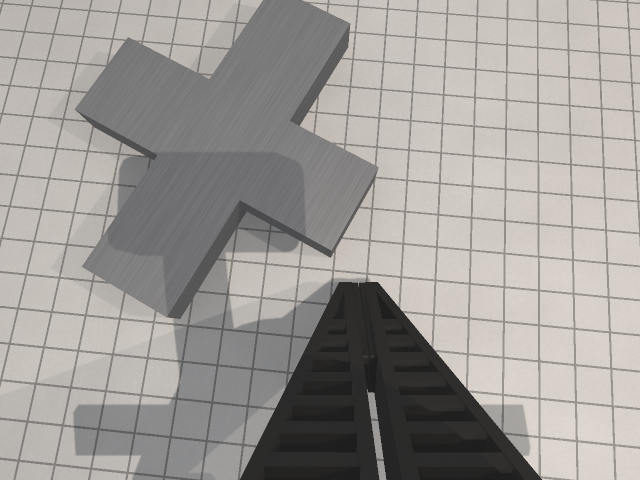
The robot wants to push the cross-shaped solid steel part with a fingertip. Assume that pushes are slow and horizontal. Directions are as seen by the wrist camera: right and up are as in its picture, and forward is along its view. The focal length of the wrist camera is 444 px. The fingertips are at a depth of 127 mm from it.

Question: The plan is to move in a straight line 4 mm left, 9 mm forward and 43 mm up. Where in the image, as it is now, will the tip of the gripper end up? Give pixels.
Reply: [340, 152]

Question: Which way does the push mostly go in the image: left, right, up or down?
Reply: up

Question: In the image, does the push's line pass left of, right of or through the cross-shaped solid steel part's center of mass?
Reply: Right of it

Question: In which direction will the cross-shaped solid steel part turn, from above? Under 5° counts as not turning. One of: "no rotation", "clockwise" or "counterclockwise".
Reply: counterclockwise

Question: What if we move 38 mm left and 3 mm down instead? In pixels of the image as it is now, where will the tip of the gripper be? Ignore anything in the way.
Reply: [222, 307]
